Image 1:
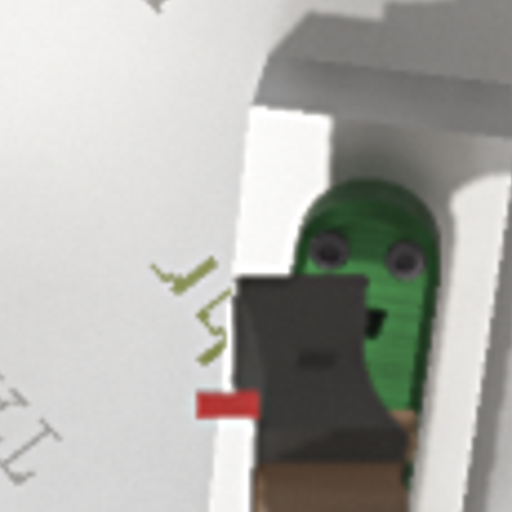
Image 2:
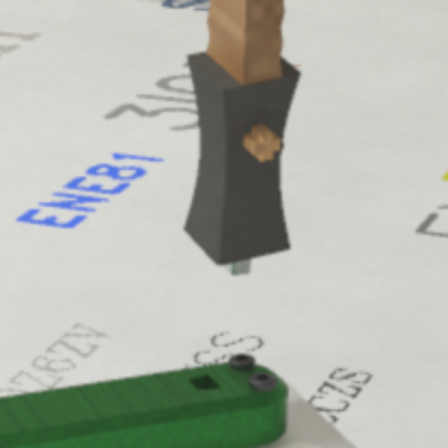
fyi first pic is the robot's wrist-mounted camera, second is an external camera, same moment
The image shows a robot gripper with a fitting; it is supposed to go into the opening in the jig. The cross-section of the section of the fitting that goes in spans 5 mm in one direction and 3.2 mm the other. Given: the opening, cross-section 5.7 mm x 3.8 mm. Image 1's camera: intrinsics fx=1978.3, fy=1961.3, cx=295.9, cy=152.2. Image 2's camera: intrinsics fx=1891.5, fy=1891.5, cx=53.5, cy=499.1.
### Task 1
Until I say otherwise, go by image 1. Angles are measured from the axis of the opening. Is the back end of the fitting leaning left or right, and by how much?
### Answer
Right, 9°
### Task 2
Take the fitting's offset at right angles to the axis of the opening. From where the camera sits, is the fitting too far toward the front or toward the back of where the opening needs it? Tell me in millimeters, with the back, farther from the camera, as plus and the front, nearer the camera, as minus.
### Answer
-7.4 mm
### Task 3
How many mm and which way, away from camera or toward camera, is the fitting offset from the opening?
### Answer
7.4 mm toward the camera.
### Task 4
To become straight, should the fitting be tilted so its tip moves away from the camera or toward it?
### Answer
It should be tilted so its tip moves away from the camera.
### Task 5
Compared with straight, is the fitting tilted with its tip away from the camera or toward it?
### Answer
It's tilted with its tip toward the camera.
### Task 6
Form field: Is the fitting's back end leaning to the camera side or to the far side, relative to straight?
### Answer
The back end leans 3° to the far side.
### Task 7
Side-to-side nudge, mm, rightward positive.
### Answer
6.8 mm
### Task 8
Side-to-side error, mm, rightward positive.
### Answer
-6.8 mm
